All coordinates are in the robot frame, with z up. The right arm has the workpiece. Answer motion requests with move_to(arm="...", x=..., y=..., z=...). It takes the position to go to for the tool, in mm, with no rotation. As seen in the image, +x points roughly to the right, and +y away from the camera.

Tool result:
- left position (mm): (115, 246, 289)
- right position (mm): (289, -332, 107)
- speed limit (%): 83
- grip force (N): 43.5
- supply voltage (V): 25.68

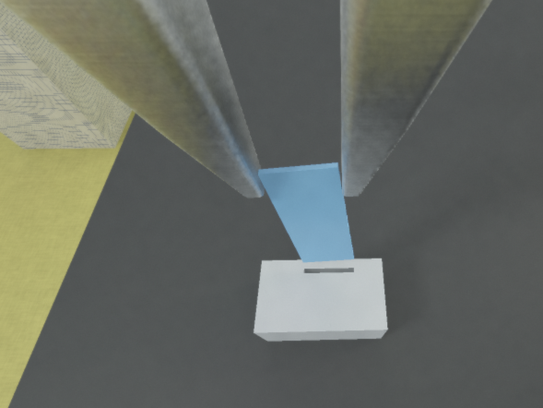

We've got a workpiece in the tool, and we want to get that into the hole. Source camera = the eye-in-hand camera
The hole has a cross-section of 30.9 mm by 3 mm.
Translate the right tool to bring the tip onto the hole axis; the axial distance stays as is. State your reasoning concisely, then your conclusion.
Now at (289, -332, 107)
Move by (0, -4, 0)
x: 289 + 0 = 289
y: -332 - 4 = -336
z: 107 + 0 = 107
=> move_to(arm="right", x=289, y=-336, z=107)

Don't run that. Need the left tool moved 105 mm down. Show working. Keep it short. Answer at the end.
Now at (115, 246, 289)
Move by (0, 0, -105)
x: 115 + 0 = 115
y: 246 + 0 = 246
z: 289 - 105 = 184
=> move_to(arm="left", x=115, y=246, z=184)
